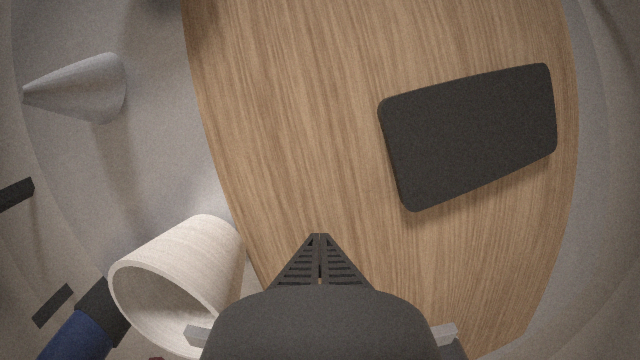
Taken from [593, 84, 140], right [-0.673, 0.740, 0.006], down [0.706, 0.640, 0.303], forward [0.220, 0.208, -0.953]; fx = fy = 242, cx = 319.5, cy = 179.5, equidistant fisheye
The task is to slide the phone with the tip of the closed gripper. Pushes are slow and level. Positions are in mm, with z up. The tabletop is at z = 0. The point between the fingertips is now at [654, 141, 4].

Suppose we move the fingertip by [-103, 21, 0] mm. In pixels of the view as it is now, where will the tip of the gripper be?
[452, 148]

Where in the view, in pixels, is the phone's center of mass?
[490, 127]

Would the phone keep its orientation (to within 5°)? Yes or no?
Yes

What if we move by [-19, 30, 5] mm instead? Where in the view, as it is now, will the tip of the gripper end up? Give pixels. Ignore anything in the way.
[373, 249]

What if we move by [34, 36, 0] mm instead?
[324, 293]

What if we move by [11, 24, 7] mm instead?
[335, 274]

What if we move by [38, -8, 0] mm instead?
[275, 265]
